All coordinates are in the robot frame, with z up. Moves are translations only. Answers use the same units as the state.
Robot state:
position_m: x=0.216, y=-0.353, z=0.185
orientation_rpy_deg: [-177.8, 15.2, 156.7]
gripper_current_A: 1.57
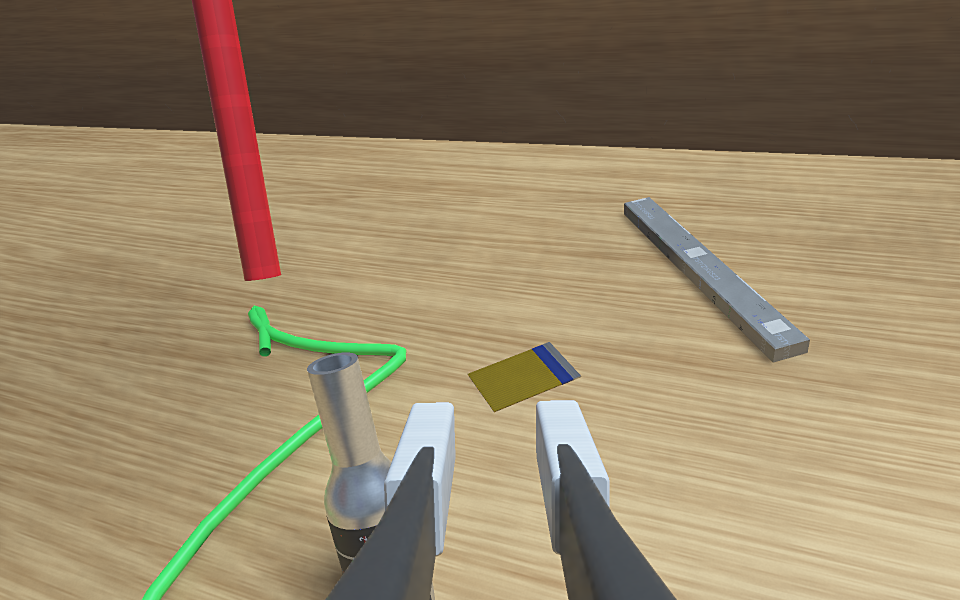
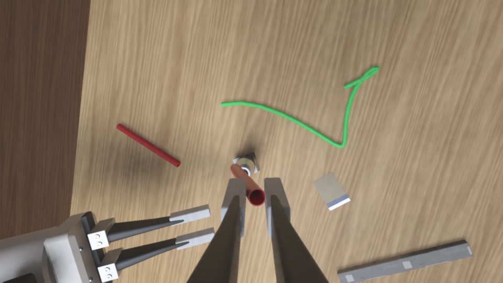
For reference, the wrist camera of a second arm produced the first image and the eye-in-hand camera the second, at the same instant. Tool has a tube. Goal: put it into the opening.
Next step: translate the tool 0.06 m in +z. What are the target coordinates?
x=0.216, y=-0.353, z=0.245
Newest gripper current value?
1.57 A
